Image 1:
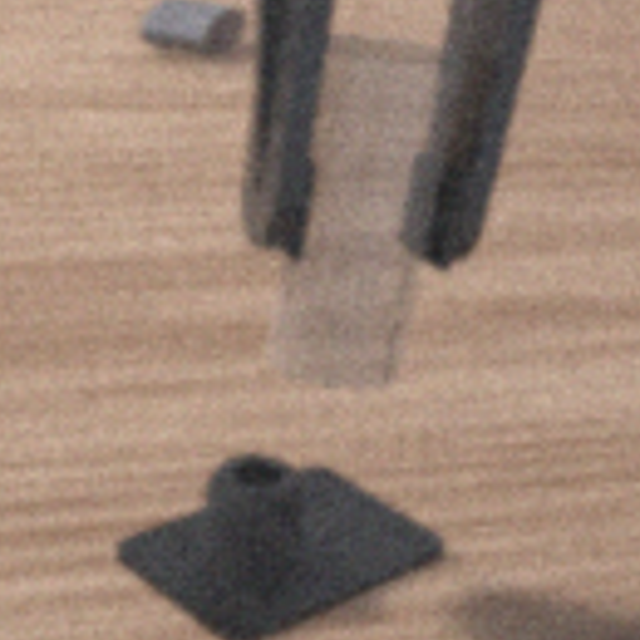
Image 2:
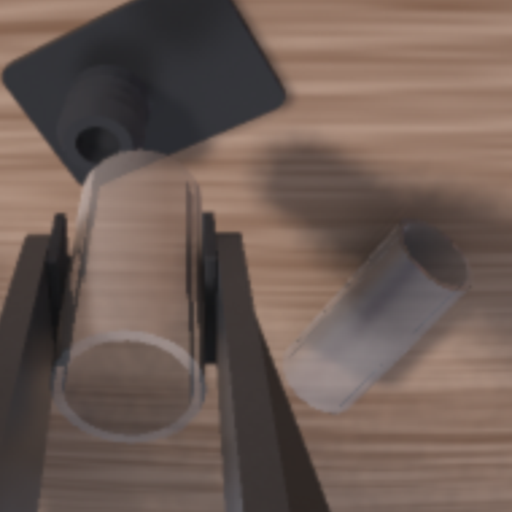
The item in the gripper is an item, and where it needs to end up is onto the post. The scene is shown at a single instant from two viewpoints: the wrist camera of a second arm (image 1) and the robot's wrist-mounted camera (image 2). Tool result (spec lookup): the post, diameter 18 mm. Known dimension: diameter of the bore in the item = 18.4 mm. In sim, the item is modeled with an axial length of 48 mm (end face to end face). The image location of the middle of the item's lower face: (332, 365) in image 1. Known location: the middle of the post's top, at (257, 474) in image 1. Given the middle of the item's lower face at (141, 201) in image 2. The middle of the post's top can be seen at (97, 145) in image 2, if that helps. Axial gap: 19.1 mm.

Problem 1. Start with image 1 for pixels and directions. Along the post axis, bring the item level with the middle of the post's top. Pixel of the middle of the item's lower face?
(318, 467)
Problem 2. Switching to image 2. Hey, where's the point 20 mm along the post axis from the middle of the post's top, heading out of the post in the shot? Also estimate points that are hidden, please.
(81, 207)
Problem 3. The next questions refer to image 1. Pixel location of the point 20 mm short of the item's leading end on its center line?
(354, 243)
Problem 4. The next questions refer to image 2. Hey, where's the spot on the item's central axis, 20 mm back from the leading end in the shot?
(136, 268)
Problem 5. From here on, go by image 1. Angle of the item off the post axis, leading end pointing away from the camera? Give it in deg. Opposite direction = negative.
-6
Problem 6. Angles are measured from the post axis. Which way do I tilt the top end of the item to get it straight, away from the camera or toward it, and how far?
Toward the camera, 6 degrees
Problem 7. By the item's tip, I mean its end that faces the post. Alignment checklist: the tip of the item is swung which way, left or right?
left
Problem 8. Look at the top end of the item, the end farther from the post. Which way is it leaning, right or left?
Right
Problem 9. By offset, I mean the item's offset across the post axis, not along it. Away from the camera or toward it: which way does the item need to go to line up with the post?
toward
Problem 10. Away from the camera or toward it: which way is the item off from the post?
away
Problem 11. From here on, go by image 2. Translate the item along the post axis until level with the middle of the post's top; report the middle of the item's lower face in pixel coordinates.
(152, 142)
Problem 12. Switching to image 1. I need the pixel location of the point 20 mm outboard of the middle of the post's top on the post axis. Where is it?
(269, 366)
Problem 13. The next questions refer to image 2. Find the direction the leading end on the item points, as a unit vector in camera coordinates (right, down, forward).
[0.00, -0.53, 0.85]
